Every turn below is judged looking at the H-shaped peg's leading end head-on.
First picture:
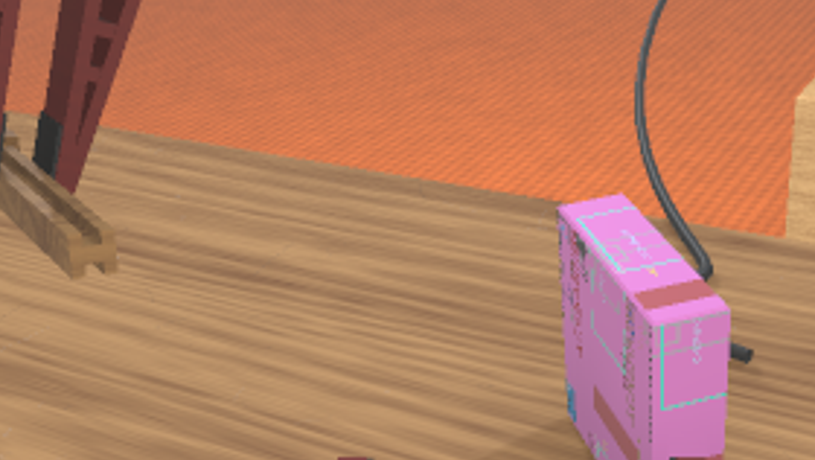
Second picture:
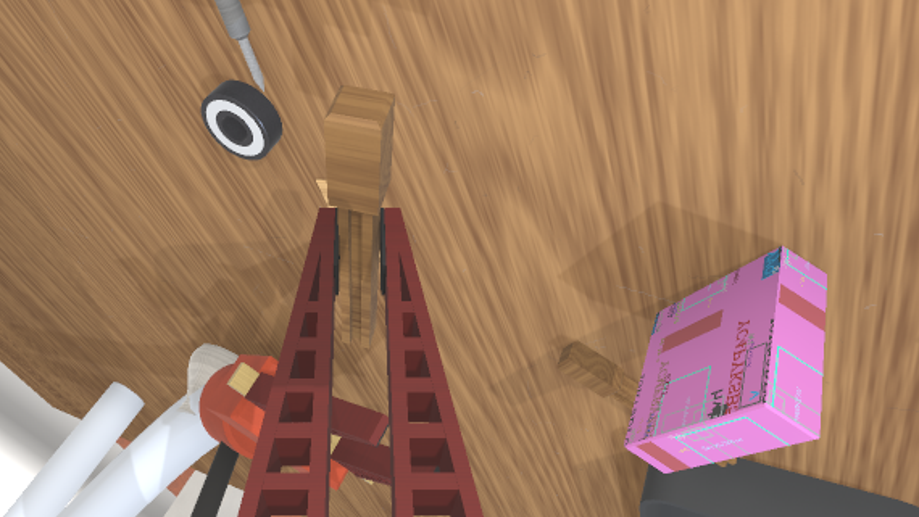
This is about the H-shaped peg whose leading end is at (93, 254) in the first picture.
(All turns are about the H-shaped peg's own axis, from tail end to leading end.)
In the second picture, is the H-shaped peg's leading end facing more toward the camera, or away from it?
Away
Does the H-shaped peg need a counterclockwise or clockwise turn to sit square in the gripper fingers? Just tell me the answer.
Clockwise
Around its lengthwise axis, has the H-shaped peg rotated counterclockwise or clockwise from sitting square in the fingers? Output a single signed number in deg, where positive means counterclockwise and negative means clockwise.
16
